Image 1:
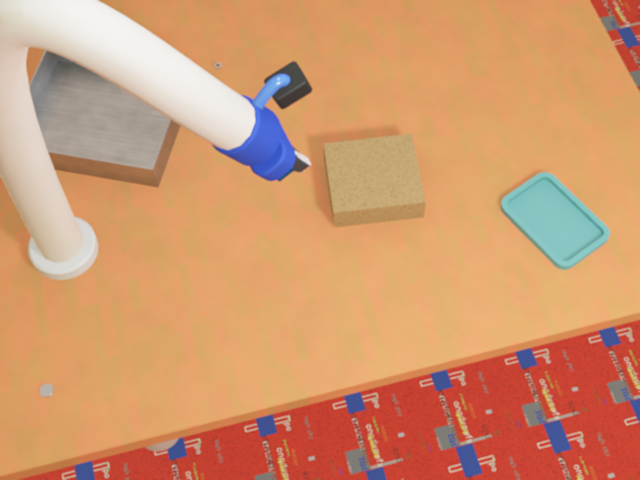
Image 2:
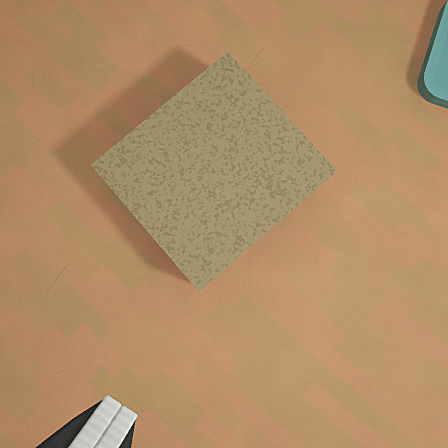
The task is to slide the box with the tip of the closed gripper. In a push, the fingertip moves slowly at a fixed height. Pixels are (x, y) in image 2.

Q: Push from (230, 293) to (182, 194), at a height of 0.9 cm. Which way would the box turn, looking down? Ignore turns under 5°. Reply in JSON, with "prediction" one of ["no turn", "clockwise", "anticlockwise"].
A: {"prediction": "clockwise"}
